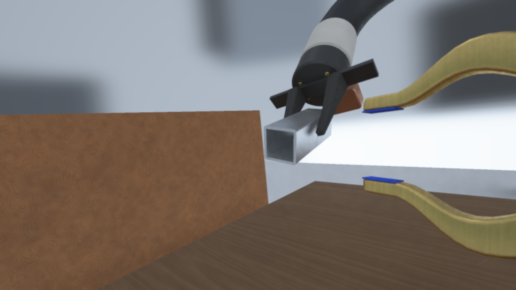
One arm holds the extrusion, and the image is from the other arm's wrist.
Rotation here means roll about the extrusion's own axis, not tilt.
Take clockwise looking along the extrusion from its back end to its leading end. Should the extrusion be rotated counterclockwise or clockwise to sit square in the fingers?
clockwise
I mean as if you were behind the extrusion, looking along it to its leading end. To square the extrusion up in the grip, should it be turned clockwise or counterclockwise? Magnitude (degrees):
19 degrees clockwise
